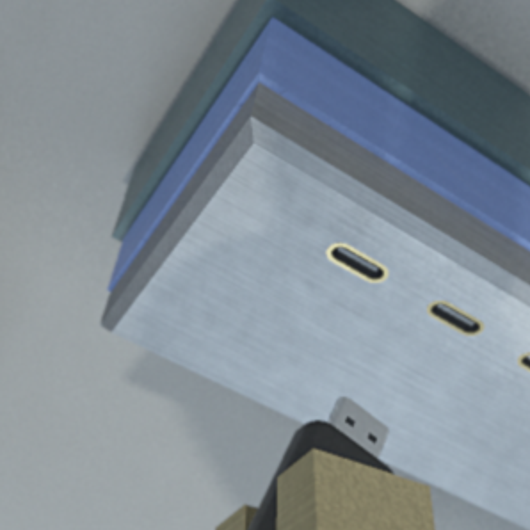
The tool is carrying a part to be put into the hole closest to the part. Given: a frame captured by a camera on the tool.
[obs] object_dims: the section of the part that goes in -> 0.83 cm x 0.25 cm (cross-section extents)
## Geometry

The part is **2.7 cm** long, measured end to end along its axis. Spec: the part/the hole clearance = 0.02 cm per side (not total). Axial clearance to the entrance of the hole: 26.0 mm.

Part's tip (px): (363, 415)
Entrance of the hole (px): (357, 263)
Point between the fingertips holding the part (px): (318, 508)
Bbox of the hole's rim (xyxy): [331, 246, 384, 279]
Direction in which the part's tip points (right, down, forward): [0.35, -0.75, 0.56]
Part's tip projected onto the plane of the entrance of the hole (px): (381, 268)
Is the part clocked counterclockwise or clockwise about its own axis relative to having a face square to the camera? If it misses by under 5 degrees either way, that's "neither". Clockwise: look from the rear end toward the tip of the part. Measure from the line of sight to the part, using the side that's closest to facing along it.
Clockwise
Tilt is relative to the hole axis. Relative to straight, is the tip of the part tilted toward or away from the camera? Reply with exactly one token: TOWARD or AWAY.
AWAY
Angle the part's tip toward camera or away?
toward
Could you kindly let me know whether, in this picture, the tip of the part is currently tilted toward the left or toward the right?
The tip is tilted toward the right.
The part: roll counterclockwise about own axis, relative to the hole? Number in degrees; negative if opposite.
0
